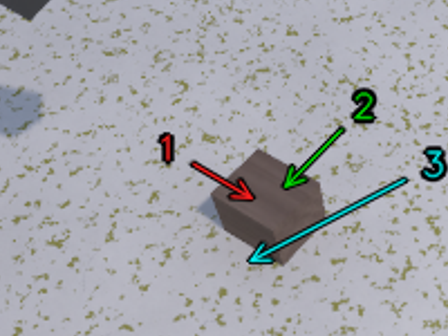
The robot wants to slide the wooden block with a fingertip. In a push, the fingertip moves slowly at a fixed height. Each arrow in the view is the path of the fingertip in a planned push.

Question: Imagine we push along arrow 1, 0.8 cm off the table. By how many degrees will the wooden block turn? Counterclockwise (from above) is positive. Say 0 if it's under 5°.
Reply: 0

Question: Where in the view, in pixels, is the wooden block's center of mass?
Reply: (270, 207)

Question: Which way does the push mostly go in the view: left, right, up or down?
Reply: right
